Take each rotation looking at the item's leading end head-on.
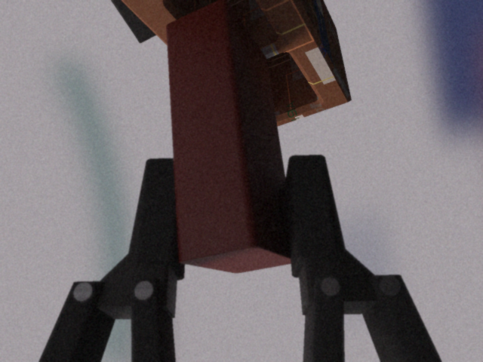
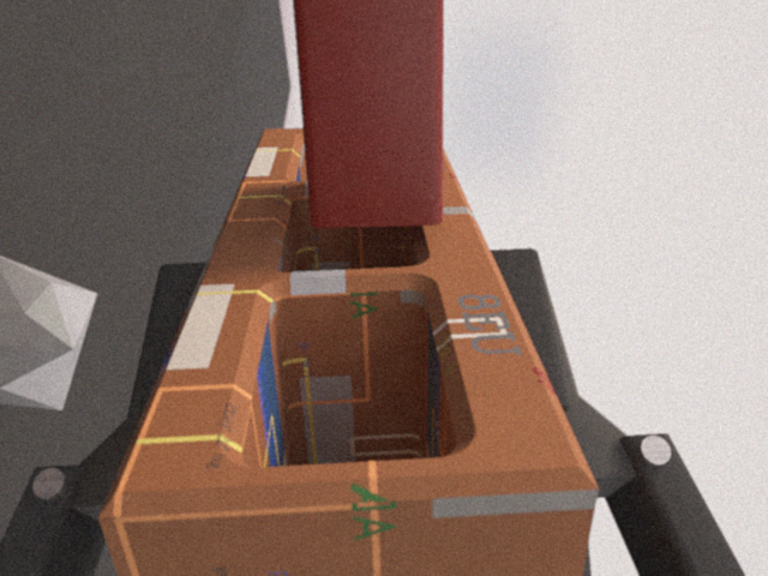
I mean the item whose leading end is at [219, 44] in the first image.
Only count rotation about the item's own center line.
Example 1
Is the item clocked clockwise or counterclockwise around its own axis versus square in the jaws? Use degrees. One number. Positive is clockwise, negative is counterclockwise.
25
